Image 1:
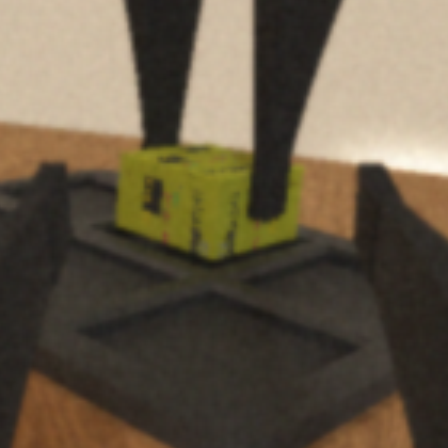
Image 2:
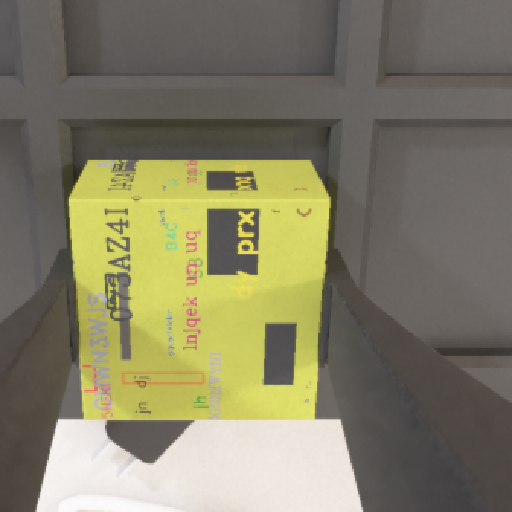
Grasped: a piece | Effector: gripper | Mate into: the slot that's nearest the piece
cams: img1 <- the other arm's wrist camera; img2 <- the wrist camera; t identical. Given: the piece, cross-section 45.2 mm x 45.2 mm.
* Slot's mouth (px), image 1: (201, 233)
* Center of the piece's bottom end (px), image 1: (206, 232)
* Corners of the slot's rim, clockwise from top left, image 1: (94, 226), (196, 206), (306, 240), (208, 267)
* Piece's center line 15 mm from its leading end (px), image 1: (210, 190)
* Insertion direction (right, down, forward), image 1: [-0.09, 0.97, 0.23]
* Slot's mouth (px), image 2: (200, 252)
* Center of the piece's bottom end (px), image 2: (199, 263)
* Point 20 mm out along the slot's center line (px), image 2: (200, 290)
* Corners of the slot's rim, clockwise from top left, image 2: (68, 128), (332, 128), (316, 360), (84, 360)
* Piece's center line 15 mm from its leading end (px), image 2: (199, 292)
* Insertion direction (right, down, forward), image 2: [0.00, -0.40, 0.92]
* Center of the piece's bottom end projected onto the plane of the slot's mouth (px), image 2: (199, 262)
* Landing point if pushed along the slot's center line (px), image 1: (206, 232)

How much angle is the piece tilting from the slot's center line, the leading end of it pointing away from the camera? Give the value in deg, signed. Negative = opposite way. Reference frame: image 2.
0.0

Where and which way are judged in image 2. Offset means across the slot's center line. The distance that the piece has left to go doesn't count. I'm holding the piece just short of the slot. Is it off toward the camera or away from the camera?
It's off away from the camera.

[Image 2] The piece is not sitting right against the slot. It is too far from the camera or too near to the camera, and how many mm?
Too far from the camera, by 2.5 mm.
